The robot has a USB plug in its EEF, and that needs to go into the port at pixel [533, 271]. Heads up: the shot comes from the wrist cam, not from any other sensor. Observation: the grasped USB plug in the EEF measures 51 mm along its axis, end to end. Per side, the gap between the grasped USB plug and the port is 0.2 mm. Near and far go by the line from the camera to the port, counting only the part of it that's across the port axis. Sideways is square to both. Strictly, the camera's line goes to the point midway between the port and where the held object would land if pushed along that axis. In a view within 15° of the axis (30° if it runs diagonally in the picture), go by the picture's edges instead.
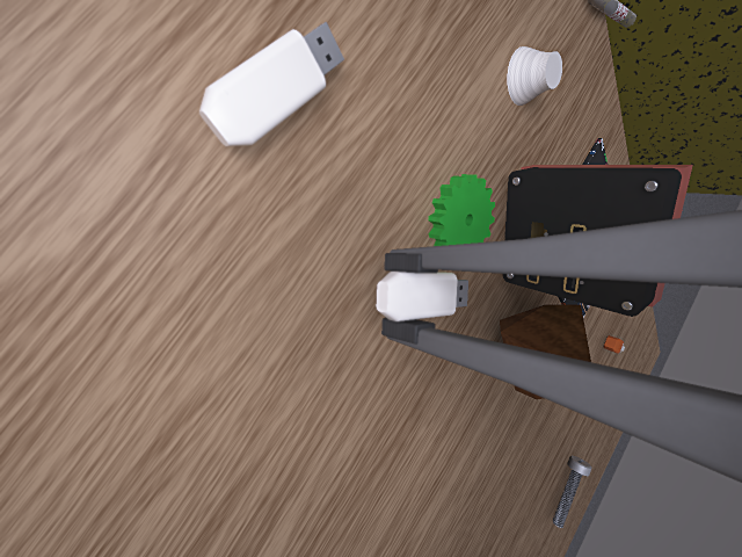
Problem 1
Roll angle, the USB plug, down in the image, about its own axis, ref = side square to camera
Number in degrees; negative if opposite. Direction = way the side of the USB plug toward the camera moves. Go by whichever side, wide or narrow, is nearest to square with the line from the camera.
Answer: +8

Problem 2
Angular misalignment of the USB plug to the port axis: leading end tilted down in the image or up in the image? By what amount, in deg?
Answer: Down, 12°

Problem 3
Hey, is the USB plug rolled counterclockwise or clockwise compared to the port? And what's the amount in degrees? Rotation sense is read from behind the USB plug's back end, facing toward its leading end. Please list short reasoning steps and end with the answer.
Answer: Across its leading end, its midline runs from [463, 305] to [464, 279]
Matched to the port, that would run from [461, 305] to [466, 280]
So it's rolled about 10° counterclockwise
So: Counterclockwise, 10°

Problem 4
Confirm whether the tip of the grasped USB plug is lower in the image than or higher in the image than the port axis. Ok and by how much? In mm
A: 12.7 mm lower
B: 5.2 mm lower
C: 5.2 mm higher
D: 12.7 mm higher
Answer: C

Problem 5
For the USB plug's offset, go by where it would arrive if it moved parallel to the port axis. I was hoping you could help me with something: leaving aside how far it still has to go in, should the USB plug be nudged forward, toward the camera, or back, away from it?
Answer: back

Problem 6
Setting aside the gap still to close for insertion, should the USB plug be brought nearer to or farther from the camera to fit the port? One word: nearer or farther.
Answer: farther

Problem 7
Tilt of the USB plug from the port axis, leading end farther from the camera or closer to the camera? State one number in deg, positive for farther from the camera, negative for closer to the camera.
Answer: +12
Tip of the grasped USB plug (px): [464, 292]
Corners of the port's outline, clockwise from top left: [530, 259], [538, 261], [536, 282], [528, 279]
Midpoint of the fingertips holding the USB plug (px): [392, 293]
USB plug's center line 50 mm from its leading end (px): [384, 296]
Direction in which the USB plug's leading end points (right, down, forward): [0.76, 0.00, 0.65]
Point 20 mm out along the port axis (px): [513, 280]
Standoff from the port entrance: 67.2 mm
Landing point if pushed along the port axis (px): [541, 256]
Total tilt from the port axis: 17°
